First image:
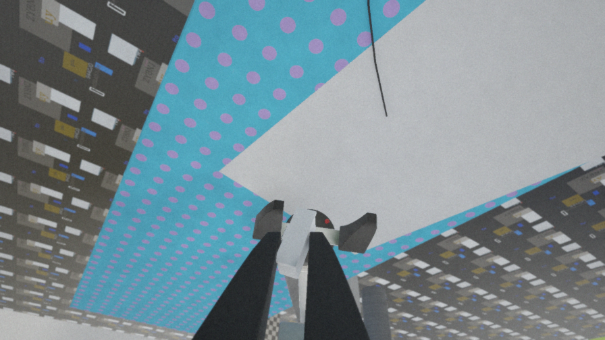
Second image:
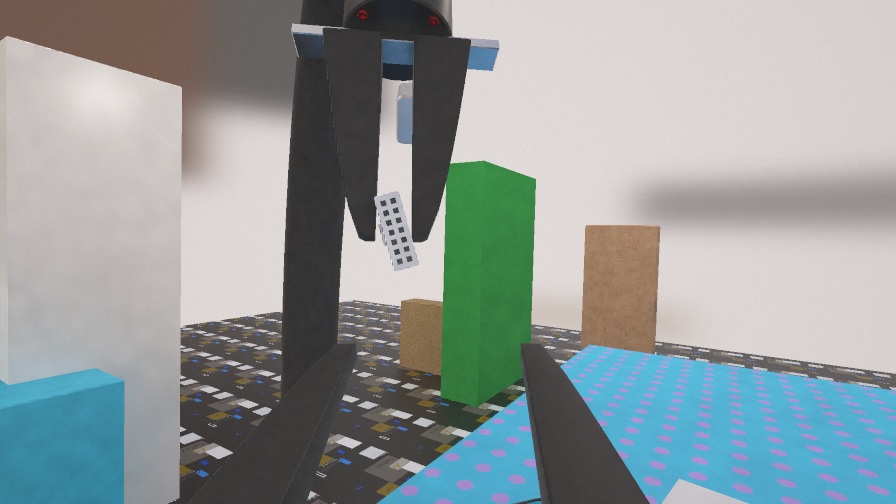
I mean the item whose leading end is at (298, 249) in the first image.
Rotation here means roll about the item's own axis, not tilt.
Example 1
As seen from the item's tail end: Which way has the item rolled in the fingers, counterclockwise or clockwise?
Clockwise
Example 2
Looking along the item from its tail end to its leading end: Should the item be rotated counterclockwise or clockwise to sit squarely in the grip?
Counterclockwise
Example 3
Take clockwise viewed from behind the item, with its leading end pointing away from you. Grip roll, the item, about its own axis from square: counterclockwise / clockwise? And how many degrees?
Clockwise, 17°
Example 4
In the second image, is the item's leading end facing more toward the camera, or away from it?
Toward
